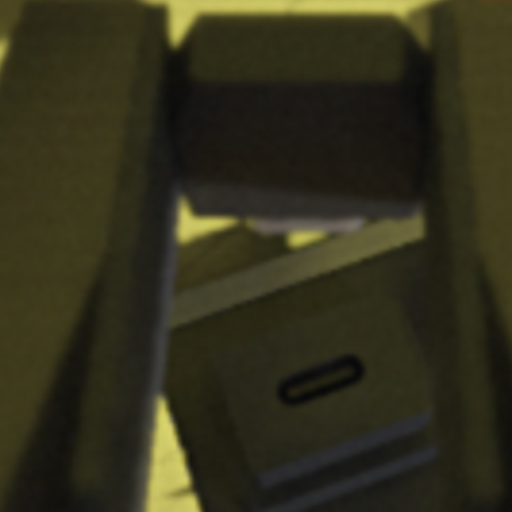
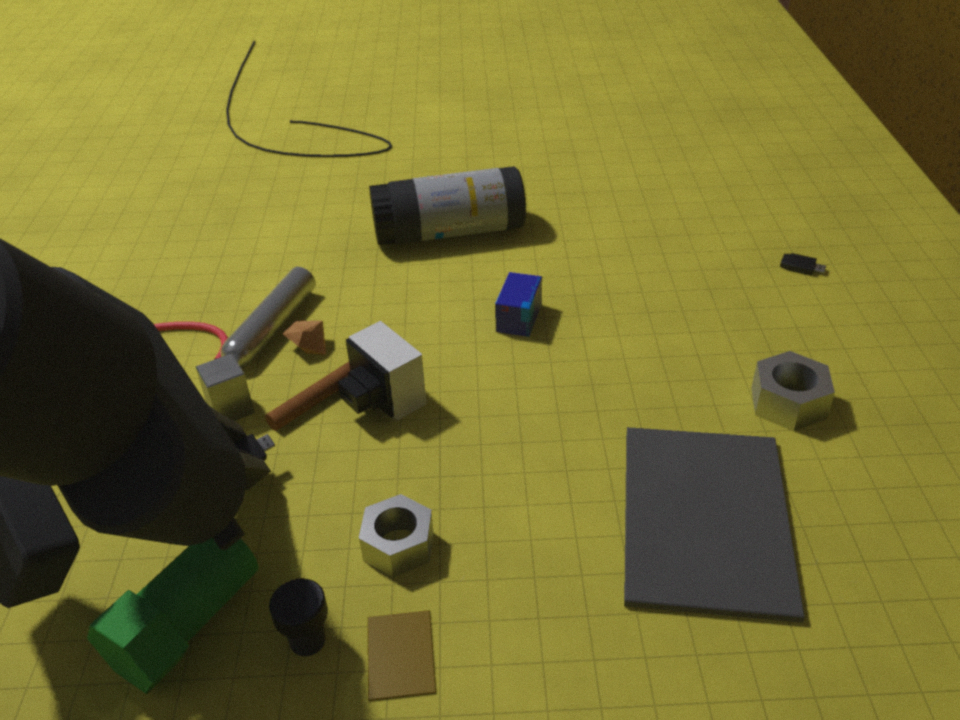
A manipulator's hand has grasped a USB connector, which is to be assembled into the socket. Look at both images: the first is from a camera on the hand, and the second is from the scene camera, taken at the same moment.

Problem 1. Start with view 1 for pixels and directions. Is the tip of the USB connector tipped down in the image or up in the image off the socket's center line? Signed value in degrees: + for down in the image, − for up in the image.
0
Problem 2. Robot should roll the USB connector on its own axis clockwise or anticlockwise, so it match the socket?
anticlockwise
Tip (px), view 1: x=304, y=217
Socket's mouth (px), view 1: x=320, y=380
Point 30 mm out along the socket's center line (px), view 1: x=315, y=295
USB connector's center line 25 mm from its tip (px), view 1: x=297, y=72
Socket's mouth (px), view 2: x=347, y=397
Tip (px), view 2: x=271, y=440
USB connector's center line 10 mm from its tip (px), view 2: x=254, y=449
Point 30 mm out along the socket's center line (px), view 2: x=300, y=423
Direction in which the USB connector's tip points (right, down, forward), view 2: [0.78, -0.42, 0.46]
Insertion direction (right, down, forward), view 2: [0.77, -0.43, 0.47]
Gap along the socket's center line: 47.6 mm
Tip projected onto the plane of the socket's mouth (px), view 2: x=348, y=399
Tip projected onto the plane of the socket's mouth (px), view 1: x=315, y=373
